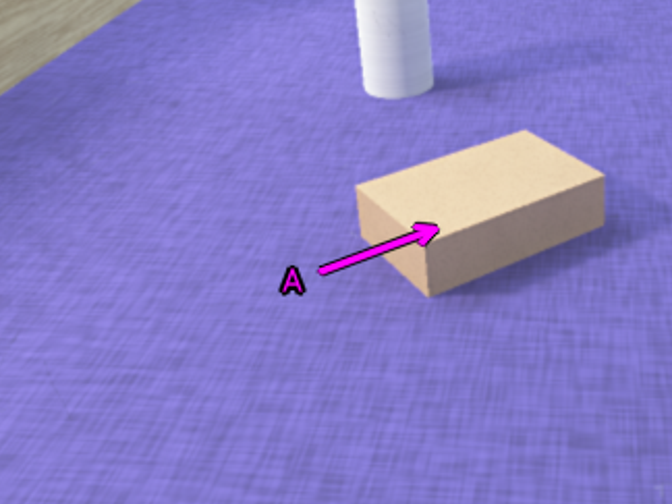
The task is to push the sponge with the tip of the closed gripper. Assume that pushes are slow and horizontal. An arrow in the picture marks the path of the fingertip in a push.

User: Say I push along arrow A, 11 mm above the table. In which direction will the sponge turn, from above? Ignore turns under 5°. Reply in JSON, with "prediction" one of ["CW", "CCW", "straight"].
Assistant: {"prediction": "straight"}
